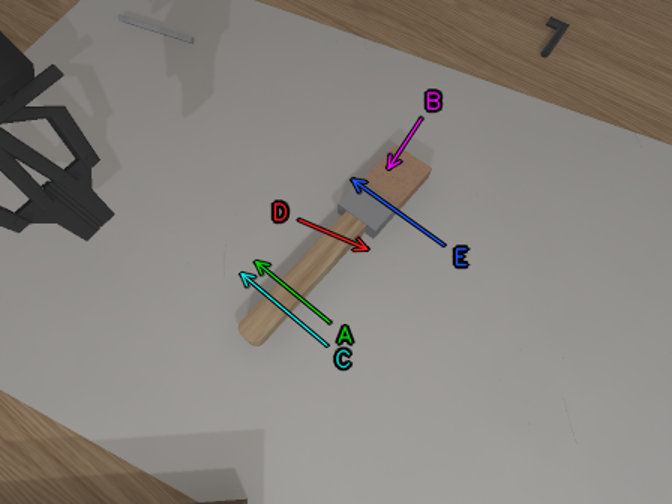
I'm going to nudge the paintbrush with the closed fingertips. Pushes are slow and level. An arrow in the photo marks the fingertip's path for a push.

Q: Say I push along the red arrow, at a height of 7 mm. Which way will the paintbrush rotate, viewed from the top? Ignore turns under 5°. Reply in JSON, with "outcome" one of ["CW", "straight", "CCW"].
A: {"outcome": "CCW"}
